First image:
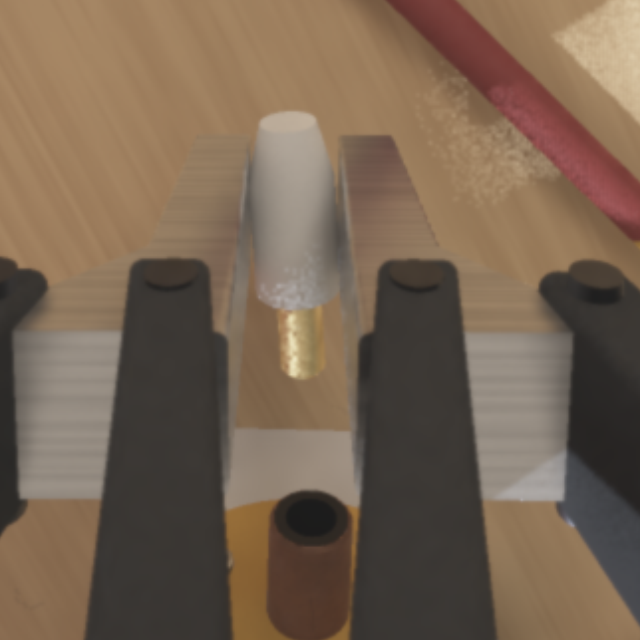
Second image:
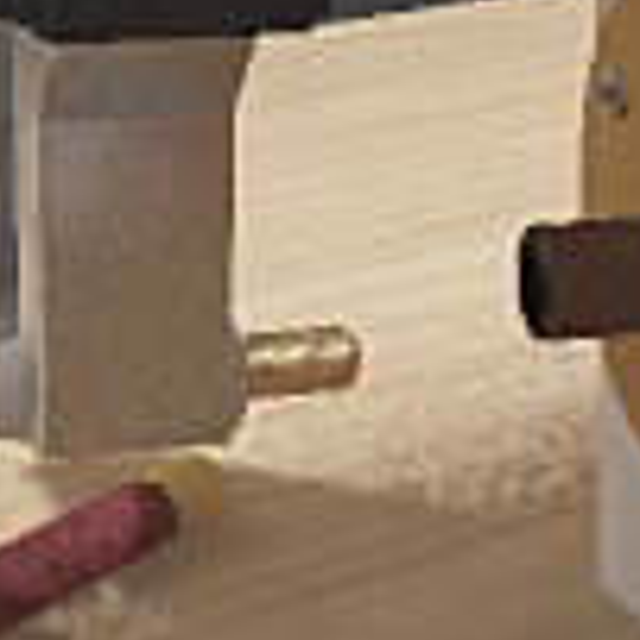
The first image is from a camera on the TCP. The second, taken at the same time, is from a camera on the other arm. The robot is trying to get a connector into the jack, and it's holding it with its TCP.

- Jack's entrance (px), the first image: (311, 517)
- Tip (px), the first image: (303, 369)
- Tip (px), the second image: (352, 356)
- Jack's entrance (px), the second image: (532, 284)
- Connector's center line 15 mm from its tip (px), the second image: (180, 374)
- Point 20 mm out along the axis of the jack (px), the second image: (303, 304)
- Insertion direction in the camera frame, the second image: [0.95, -0.09, 0.28]
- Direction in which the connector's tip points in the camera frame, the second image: [0.92, -0.10, 0.37]
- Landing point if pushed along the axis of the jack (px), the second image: (539, 338)
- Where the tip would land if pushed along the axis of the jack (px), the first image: (299, 490)
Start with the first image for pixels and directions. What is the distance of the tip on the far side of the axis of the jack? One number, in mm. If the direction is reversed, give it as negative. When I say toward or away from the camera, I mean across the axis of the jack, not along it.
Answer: +4.4
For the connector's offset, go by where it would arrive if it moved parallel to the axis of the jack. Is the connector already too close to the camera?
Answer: No
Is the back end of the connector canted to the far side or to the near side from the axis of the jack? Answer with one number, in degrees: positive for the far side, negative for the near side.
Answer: -1
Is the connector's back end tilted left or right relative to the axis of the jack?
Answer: Left
